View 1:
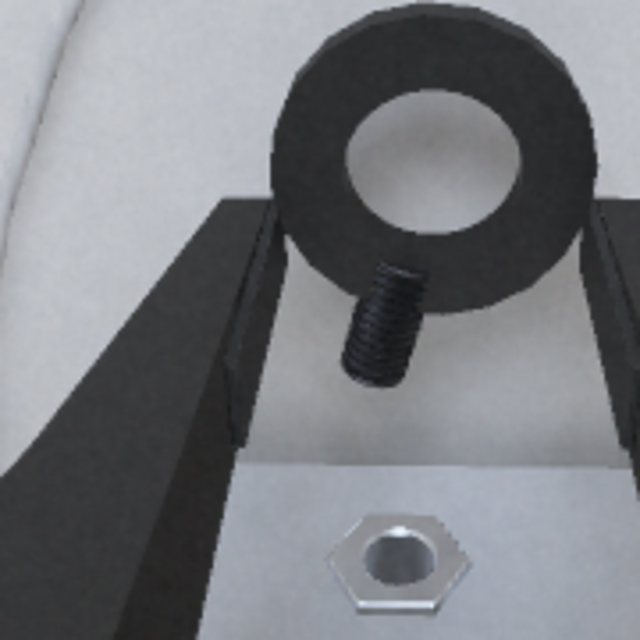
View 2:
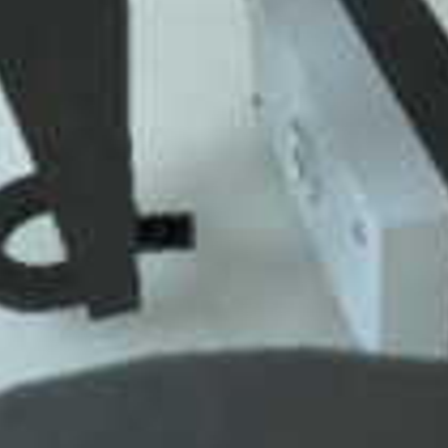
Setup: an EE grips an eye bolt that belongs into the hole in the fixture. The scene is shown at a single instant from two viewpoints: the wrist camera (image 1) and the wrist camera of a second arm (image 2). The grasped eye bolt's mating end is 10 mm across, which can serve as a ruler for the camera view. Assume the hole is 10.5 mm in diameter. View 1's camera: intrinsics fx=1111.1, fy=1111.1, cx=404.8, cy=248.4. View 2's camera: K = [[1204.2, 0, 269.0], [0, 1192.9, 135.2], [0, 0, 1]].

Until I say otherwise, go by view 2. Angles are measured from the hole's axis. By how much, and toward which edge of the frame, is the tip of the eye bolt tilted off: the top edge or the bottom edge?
10° toward the bottom edge

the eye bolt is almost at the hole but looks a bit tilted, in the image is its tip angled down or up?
its tip is angled down.

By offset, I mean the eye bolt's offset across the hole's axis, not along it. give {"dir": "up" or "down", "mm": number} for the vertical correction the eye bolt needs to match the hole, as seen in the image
{"dir": "up", "mm": 10}

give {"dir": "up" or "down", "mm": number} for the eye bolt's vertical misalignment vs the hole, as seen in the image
{"dir": "down", "mm": 10}

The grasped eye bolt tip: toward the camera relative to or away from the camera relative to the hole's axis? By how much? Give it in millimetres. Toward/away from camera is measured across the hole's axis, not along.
away, 4 mm

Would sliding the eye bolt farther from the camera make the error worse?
Yes

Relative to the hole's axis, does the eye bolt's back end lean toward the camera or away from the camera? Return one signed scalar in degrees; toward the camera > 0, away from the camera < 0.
-11

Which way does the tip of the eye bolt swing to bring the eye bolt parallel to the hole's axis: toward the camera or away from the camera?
away

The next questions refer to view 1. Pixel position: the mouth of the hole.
(398, 556)

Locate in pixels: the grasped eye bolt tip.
(372, 368)

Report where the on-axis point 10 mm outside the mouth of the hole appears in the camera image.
(397, 504)

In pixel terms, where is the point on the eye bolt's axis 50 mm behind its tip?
(469, 45)

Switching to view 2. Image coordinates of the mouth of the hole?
(297, 164)

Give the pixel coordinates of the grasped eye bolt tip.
(193, 230)

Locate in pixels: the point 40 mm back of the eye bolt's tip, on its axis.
(22, 238)

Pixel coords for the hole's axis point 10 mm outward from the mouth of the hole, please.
(255, 173)

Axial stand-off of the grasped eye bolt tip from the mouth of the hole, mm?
27 mm

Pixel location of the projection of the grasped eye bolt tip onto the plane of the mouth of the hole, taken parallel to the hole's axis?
(303, 205)

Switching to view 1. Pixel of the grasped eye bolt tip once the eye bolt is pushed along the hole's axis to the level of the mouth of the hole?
(376, 509)
